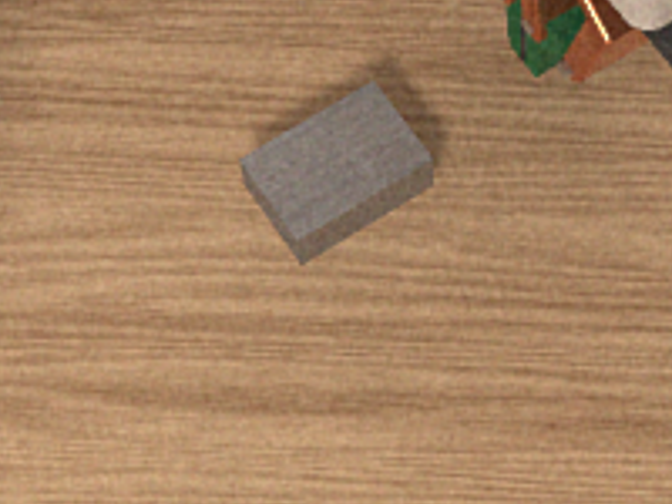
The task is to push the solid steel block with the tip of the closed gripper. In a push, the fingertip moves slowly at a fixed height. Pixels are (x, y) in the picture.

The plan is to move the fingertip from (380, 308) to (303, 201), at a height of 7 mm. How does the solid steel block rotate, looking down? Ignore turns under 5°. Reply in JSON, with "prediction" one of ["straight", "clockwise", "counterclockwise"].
{"prediction": "clockwise"}
